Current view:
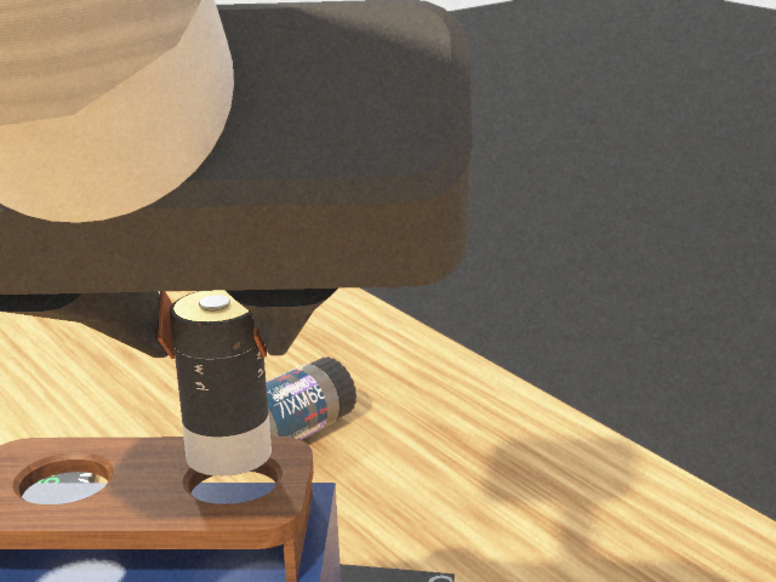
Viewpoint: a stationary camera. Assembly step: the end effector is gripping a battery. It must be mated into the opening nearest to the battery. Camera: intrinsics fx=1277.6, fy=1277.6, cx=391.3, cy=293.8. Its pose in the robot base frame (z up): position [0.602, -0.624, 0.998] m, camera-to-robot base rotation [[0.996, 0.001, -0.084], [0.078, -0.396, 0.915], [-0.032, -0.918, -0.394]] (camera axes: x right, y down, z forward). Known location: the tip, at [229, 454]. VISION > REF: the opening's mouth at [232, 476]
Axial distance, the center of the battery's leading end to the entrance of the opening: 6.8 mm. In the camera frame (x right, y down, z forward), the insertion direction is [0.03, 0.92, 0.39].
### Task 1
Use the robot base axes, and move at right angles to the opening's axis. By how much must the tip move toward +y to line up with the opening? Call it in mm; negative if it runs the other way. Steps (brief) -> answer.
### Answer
Move to the right ≈ 0.5 mm, along [0.97, 0.24, 0.00]
Move further from the camera ≈ -1.9 mm, along [-0.24, 0.97, 0.00]
y: 0.5 × 0.24 + -1.9 × 0.97 = -1.7 mm
Answer: -1.7
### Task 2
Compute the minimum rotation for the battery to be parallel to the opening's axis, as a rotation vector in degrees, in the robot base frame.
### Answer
[0, 0, 0]
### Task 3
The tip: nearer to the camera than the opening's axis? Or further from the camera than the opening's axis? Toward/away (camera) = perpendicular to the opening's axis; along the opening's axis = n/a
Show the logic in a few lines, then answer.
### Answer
Tip at [229, 454], opening at [232, 476]
Gap along the axis ≈ 6.8 mm
Pushed straight in, it lands at [230, 474]
Its miss has a component of 3.1 px further from the camera
Scale that way ≈ 1.68 px/mm
Offset = 3.1 / 1.68 = 1.8 mm
Answer: further
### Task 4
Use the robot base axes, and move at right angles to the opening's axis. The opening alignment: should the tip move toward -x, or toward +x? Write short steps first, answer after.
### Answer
Move to the right ≈ 0.5 mm, along [0.97, 0.24, 0.00]
Move further from the camera ≈ -1.9 mm, along [-0.24, 0.97, 0.00]
x: 0.5 × 0.97 + -1.9 × -0.24 = 0.9 mm
Answer: +x
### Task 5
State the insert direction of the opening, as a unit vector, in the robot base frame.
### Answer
[0.00, 0.00, -1.00]
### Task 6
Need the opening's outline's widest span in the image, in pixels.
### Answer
90
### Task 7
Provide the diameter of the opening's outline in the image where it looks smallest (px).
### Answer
46
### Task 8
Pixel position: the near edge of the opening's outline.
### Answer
[235, 500]
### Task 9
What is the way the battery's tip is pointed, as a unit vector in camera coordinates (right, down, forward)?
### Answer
[0.03, 0.92, 0.39]
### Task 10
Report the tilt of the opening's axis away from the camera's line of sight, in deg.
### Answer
59
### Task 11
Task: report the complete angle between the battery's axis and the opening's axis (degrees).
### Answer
0
